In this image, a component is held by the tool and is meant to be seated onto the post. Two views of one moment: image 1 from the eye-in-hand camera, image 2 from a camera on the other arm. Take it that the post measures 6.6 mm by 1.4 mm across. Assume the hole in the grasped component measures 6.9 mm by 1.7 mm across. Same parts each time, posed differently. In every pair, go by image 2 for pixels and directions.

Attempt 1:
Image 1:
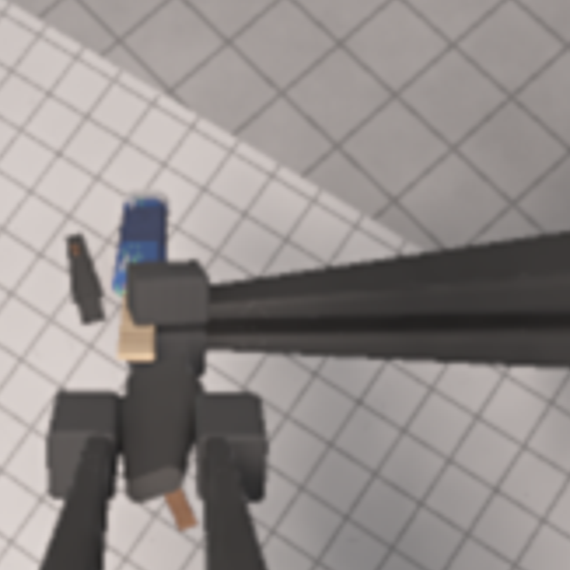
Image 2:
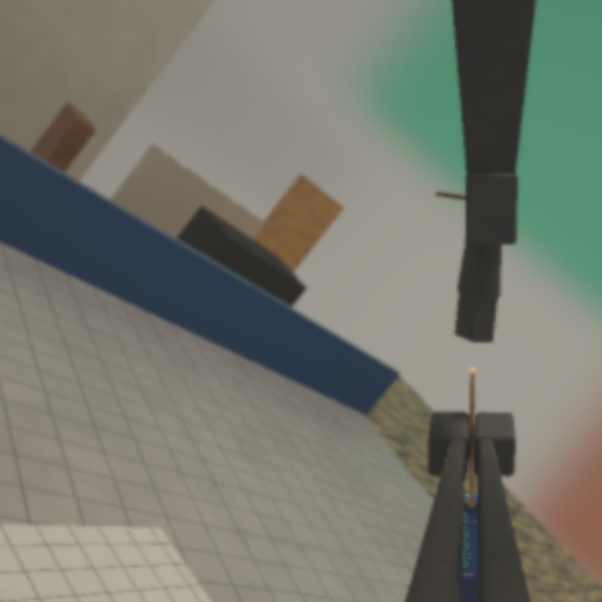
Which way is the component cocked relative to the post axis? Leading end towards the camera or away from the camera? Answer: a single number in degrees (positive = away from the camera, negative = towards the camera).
-1
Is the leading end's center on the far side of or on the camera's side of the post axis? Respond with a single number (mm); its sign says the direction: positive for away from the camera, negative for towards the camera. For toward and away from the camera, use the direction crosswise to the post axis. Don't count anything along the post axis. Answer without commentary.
-4.9
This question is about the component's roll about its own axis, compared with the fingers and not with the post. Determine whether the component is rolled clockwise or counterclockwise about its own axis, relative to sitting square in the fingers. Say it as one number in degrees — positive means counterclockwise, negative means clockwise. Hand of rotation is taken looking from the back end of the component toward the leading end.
23
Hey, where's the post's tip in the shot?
(472, 369)
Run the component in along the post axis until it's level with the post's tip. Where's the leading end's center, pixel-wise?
(472, 373)

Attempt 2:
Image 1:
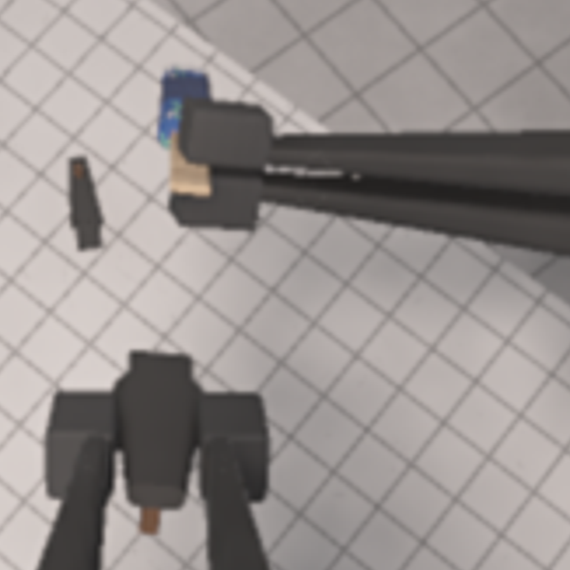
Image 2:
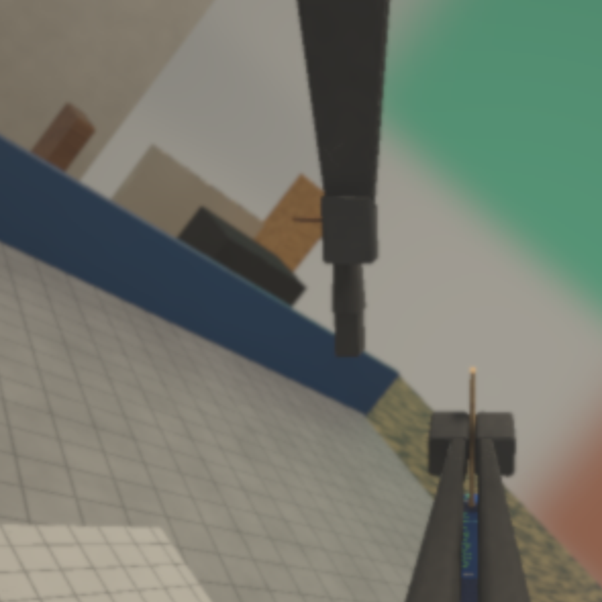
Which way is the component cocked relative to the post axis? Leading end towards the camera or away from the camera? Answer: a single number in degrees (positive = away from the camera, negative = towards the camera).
0
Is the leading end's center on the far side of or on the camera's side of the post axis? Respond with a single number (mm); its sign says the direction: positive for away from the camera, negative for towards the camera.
4.0
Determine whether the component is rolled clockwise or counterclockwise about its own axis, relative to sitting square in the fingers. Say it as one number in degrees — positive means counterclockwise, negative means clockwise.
-5
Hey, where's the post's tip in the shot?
(472, 369)
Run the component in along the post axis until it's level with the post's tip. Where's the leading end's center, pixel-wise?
(351, 367)
